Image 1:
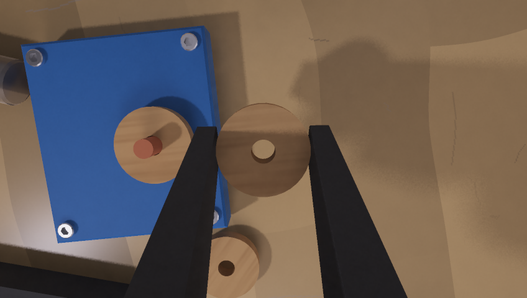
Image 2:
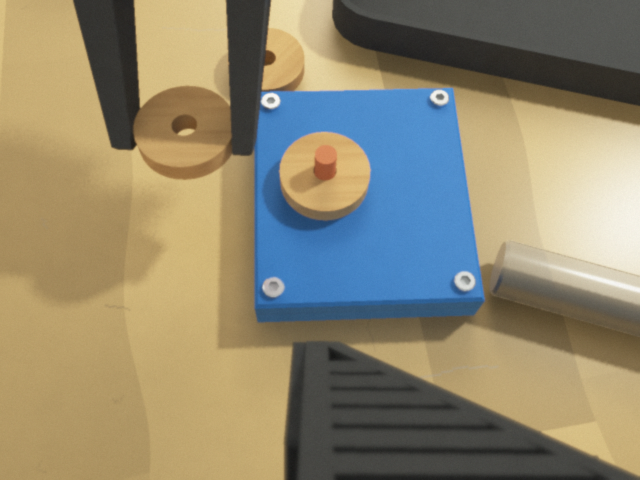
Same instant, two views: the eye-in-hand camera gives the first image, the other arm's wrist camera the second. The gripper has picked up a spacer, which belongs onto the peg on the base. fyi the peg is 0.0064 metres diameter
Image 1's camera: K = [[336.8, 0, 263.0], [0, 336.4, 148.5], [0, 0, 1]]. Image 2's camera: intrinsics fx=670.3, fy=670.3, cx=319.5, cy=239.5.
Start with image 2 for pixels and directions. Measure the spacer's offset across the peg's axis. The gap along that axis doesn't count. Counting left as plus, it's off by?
37.9 mm

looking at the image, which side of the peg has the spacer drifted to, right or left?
left

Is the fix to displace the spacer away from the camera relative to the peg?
No

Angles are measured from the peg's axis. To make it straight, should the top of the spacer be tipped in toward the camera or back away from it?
It should be tipped 3.3 degrees in toward the camera.

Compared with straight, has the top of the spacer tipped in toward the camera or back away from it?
It has tipped 3.3 degrees back away from the camera.
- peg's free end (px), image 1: x=143, y=149
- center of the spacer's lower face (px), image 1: x=263, y=147
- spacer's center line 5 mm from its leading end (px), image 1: x=263, y=150
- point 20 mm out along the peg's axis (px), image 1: x=115, y=158
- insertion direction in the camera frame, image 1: [0.00, -0.13, 0.99]
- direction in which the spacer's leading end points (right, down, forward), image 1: [0.00, -0.19, 0.98]
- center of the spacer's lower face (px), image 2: x=188, y=139
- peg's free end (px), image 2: x=326, y=154
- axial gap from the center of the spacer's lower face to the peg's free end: 5.4 mm
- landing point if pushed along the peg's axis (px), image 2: x=191, y=149
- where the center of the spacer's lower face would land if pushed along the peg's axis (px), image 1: x=263, y=145

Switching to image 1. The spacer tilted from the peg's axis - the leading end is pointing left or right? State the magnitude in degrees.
0.4 degrees left
